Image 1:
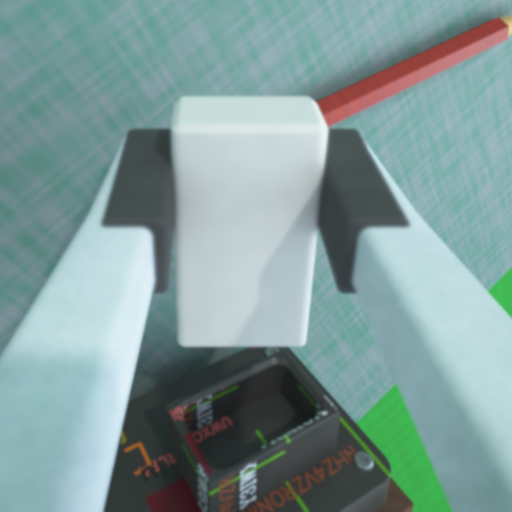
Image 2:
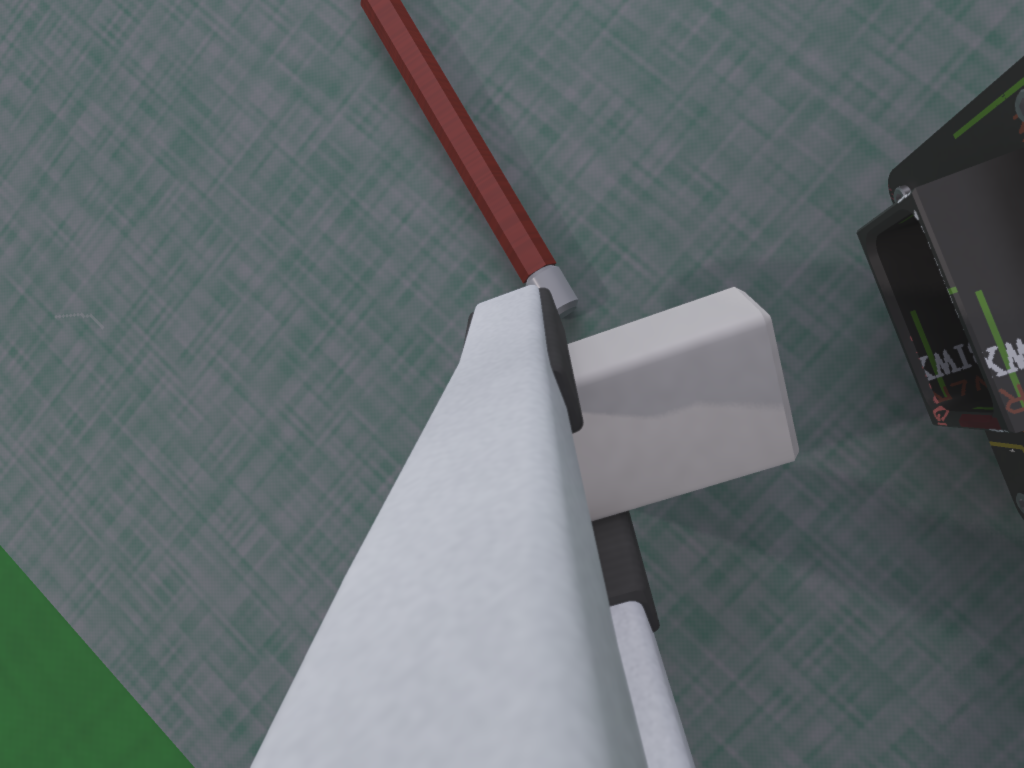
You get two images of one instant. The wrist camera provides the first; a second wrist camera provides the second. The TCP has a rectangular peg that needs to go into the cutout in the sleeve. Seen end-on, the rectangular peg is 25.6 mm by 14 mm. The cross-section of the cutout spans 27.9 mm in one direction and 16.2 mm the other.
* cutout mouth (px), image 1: [251, 408]
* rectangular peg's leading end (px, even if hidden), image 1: [240, 324]
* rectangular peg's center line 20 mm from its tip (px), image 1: [242, 247]
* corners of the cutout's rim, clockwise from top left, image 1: [177, 407], [281, 357], [325, 408], [213, 470]
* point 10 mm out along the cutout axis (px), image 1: [252, 375]
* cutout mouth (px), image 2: [923, 319]
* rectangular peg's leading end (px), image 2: [771, 371]
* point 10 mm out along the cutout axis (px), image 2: [850, 344]
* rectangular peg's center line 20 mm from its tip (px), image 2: [643, 412]
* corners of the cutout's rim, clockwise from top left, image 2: [865, 241], [910, 210], [994, 415], [933, 412]
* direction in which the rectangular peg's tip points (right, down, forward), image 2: [0.94, -0.32, -0.15]
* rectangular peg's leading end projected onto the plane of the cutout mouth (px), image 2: [909, 324]
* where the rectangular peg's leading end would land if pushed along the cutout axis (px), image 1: [239, 393]
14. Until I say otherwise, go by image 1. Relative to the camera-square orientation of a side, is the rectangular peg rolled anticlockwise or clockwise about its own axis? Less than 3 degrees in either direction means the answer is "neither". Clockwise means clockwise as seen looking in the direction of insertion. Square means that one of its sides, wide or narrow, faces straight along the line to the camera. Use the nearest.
anticlockwise
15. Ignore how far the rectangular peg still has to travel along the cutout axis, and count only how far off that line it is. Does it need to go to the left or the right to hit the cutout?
right
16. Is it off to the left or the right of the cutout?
left
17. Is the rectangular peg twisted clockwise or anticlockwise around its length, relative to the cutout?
clockwise
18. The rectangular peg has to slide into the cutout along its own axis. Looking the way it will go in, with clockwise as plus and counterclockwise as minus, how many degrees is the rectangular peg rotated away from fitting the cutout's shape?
+29°
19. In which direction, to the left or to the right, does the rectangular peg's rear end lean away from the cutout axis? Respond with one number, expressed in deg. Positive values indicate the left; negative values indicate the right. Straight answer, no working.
-1
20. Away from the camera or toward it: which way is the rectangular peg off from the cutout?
away
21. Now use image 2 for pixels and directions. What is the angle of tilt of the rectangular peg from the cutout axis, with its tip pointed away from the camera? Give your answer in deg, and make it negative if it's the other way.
1
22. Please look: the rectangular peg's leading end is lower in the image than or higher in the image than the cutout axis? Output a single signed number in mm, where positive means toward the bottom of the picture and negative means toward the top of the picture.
0.0
